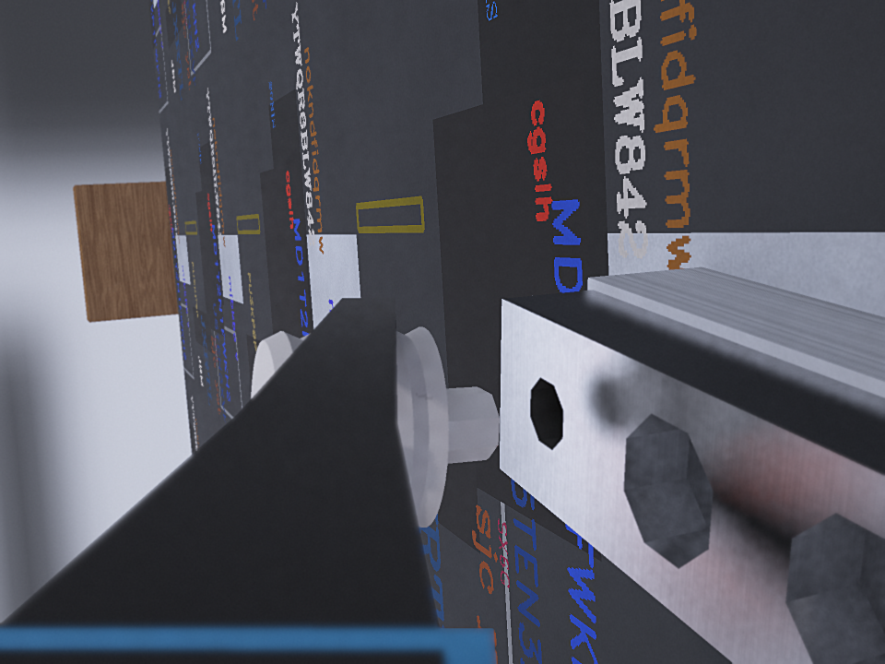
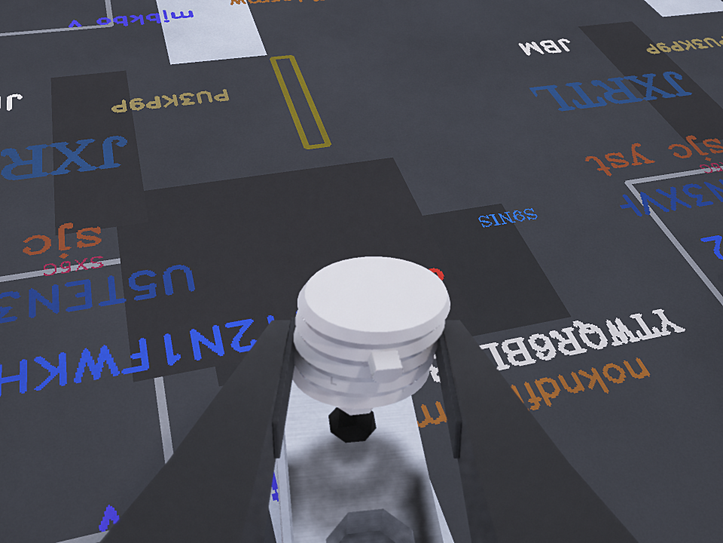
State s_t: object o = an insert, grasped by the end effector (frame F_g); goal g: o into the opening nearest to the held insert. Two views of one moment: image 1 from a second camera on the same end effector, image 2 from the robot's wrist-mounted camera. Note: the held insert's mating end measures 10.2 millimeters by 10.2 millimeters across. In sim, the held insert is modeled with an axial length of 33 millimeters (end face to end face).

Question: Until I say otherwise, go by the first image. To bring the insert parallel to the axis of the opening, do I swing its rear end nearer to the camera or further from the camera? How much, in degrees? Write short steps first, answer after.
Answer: Leading end at (484, 422)
10 mm back along its center line: (422, 427)
If it were straight, that would be at (422, 432)
The difference has a component of 0.6 px nearer to the camera
At about 2.34 px/mm, that's 0.6 / 2.34 = 0.3 mm
Its rear end leans asin(0.3 / 10) = 2° that way, so its leading end points further from the camera
Final answer: Further, 2 deg
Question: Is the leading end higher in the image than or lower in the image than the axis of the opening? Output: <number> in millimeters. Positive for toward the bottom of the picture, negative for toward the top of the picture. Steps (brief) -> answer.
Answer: Leading end at (484, 422), opening at (546, 413)
Gap along the axis ≈ 10.4 mm
Pushed straight in, it lands at (546, 413)
Its miss has a component of 0.1 px toward the top of the picture
Scale that way ≈ 6.55 px/mm
Offset = 0.1 / 6.55 = 0.0 mm
Final answer: 0.0
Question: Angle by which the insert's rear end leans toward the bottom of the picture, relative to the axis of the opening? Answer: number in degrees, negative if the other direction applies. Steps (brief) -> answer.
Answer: Leading end at (484, 422)
10 mm back along its center line: (422, 427)
If it were straight, that would be at (422, 432)
The difference has a component of 4.7 px toward the top of the picture
At about 6.92 px/mm, that's 4.7 / 6.92 = 0.7 mm
Its rear end leans asin(0.7 / 10) = 4° that way, so its leading end points toward the bottom of the picture
Final answer: -4
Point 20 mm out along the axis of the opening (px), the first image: (425, 432)
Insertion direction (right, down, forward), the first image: [0.92, -0.10, 0.37]
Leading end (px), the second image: (354, 395)
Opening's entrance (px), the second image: (352, 421)
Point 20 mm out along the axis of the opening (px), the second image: (357, 369)
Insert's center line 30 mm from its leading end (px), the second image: (374, 303)
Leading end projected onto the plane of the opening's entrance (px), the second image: (352, 421)
